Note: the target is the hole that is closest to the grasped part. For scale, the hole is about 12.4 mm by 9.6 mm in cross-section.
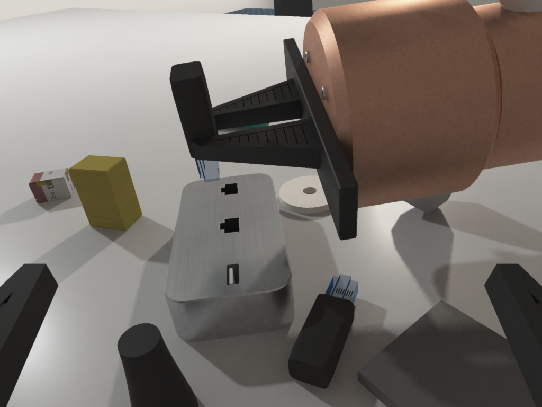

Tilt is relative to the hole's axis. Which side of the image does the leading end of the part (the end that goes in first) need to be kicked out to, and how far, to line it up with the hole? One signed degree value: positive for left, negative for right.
3°
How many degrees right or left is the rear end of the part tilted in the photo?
3° left.
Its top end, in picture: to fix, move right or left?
right
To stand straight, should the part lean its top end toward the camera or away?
away
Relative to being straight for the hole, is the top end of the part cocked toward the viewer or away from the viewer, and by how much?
Toward the viewer, 9°
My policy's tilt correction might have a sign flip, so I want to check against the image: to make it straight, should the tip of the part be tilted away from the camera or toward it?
The tip should be tilted toward the camera.
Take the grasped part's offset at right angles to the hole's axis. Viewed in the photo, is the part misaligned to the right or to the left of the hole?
Left
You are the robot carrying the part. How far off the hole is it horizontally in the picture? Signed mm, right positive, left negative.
-4.9 mm
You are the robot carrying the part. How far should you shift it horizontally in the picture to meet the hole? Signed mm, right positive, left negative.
+4.9 mm
